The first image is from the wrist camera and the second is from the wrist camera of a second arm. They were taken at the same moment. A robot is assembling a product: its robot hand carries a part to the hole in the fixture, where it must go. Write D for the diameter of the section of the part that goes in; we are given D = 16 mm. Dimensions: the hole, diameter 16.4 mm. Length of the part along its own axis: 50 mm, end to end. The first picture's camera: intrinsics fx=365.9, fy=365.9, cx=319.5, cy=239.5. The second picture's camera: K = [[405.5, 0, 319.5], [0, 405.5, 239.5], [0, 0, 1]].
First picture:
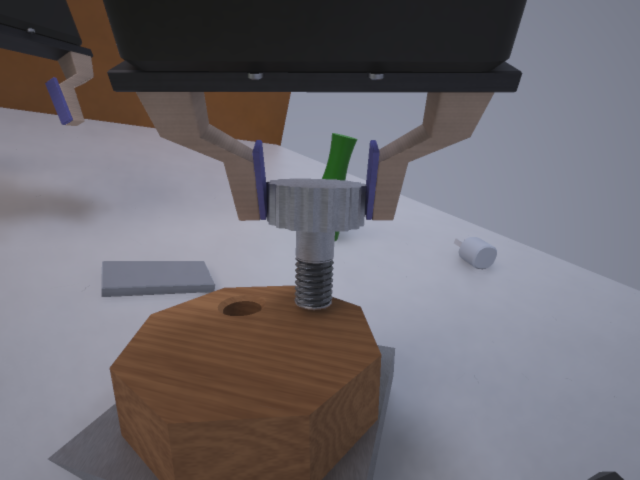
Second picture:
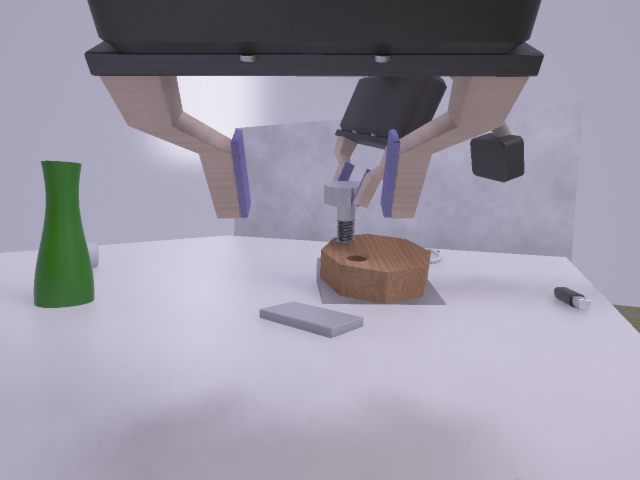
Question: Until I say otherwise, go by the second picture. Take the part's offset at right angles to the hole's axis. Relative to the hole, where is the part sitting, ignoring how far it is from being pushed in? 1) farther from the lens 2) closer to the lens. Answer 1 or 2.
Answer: 1
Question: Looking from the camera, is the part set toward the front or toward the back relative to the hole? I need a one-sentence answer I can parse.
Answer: It is set toward the back.
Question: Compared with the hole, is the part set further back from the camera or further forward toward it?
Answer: Further back
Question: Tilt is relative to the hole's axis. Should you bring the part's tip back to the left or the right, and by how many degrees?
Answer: The left, 2°
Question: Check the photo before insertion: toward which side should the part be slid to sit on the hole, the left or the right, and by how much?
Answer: The right, 10 mm
